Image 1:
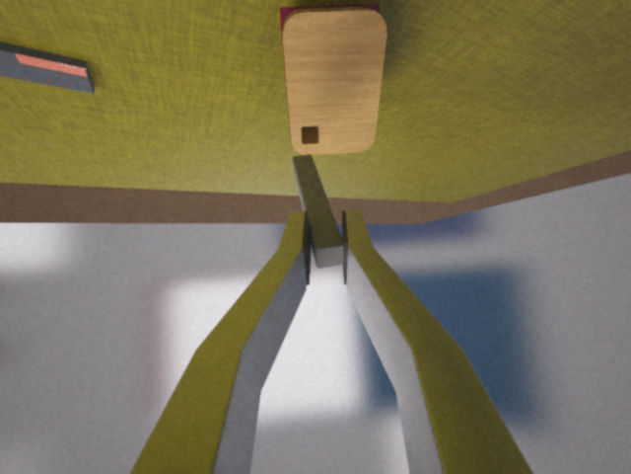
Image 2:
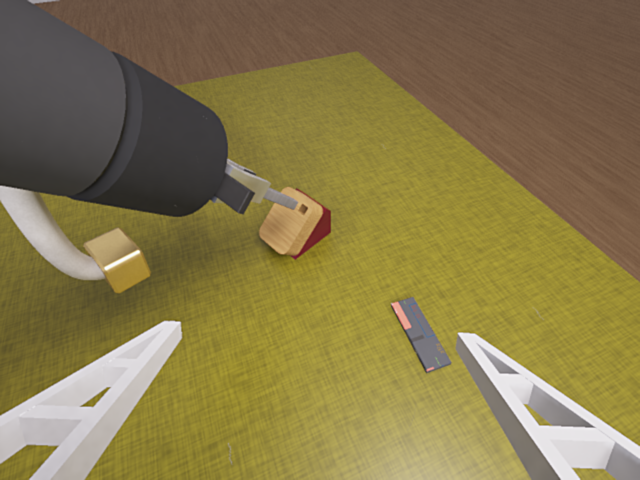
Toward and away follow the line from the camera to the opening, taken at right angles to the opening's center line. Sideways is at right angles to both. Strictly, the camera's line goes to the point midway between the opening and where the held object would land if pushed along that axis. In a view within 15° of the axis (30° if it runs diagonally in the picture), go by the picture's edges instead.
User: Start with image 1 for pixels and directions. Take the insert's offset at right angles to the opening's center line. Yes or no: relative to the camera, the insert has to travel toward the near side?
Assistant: Yes

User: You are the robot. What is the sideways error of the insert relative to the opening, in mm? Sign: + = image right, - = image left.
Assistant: -5.4 mm

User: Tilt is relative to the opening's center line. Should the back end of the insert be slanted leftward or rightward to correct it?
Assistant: It should be slanted leftward.
